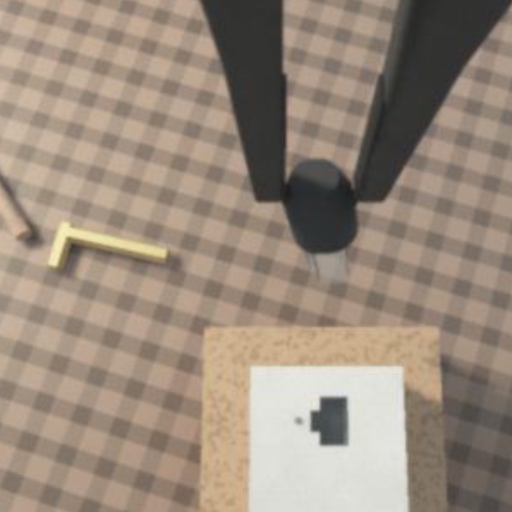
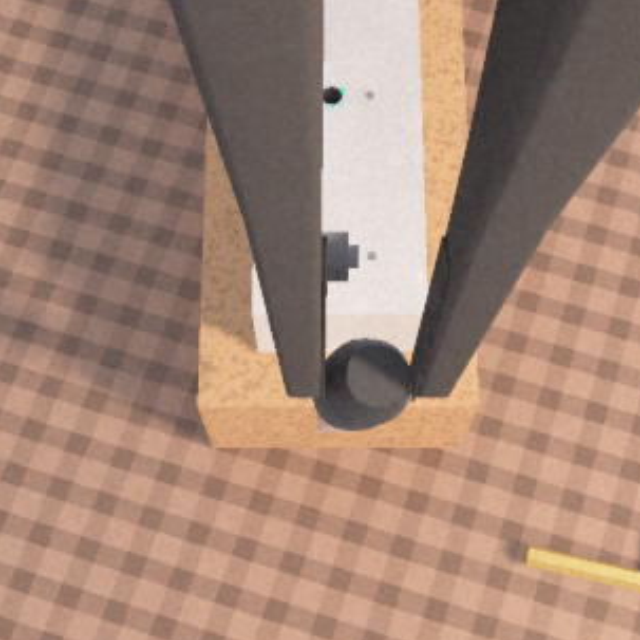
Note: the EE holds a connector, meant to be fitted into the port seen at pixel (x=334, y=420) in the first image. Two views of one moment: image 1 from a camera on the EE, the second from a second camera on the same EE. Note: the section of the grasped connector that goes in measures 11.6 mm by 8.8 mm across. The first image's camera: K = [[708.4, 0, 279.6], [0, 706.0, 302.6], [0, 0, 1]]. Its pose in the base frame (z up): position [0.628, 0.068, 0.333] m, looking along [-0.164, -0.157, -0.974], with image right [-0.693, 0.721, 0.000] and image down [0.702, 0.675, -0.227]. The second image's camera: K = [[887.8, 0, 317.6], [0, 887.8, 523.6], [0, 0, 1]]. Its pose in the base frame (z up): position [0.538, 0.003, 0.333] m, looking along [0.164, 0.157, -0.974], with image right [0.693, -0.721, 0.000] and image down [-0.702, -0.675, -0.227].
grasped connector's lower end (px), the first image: [333, 262]
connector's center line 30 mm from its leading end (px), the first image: [316, 187]
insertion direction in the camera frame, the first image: [0.00, 0.23, 0.97]
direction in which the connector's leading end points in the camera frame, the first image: [0.18, 0.45, 0.88]
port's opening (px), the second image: [332, 256]
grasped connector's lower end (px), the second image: [334, 402]
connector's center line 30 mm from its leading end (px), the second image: [372, 379]
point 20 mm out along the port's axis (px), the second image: [333, 202]
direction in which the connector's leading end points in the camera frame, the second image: [-0.18, -0.01, 0.98]
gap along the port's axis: 9.9 mm
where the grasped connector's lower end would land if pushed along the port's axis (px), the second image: [334, 419]
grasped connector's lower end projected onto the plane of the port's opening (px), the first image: [330, 273]
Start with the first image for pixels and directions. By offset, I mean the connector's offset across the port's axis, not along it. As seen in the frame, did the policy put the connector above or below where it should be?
Above
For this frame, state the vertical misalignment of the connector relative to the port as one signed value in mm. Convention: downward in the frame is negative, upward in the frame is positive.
+36.7 mm
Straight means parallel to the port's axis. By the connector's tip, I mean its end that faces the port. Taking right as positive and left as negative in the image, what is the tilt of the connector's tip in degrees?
10°
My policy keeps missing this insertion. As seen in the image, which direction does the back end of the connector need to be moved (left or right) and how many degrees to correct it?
Right, 10 degrees
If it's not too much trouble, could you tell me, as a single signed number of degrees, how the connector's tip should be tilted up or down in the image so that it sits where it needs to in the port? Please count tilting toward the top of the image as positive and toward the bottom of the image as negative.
+14°
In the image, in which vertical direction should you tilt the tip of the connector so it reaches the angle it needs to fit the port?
Up
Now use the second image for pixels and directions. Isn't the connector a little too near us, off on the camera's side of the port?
Yes
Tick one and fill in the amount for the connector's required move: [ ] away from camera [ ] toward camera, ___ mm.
Away from camera, 36.7 mm
